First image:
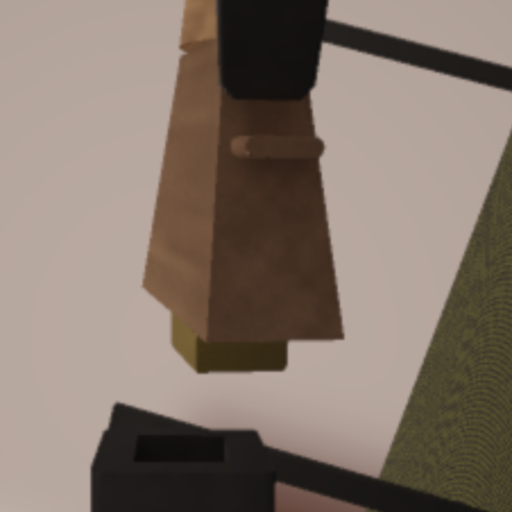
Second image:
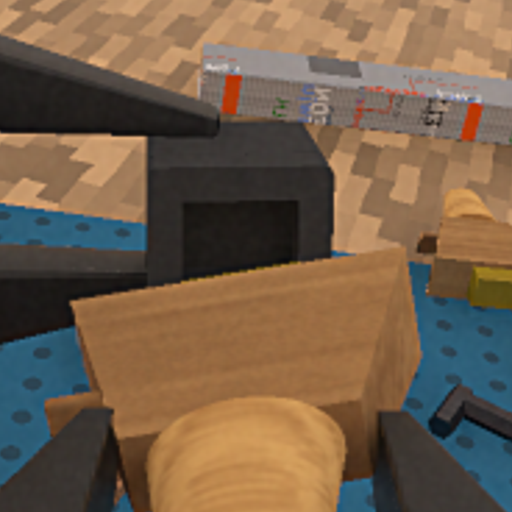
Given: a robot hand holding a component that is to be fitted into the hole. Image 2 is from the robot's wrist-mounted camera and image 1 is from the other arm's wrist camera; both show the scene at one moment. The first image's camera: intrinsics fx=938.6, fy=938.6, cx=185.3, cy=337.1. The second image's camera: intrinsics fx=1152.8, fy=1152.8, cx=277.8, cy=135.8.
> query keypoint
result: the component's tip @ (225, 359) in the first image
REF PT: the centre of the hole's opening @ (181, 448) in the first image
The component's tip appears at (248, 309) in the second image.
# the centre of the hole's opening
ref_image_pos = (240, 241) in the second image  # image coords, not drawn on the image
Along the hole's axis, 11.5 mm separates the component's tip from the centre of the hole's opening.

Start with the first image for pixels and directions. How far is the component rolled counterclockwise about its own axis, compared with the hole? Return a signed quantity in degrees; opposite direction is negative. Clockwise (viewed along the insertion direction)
+11
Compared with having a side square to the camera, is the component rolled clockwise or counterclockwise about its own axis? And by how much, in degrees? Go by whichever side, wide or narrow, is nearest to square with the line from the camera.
14 degrees counterclockwise
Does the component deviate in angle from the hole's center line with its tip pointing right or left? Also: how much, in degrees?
1 degree left
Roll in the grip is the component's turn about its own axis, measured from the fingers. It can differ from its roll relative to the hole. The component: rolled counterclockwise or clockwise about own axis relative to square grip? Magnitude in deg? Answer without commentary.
11 degrees counterclockwise
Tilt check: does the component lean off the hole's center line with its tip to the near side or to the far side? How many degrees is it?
5 degrees to the far side
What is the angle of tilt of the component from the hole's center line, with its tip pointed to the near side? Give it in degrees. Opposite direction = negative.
-5
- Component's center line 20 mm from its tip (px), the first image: (230, 201)
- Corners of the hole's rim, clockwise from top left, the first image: (137, 435), (224, 435), (232, 462), (133, 462)
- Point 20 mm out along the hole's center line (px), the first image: (182, 292)
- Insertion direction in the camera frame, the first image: [-0.01, 1.00, 0.09]
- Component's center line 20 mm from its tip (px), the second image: (247, 376)
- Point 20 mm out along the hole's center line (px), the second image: (254, 293)
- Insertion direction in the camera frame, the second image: [-0.12, -0.23, 0.97]
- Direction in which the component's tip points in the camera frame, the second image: [-0.02, -0.24, 0.97]
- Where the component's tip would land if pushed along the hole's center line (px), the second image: (240, 279)
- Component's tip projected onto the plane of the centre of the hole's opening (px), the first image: (224, 448)
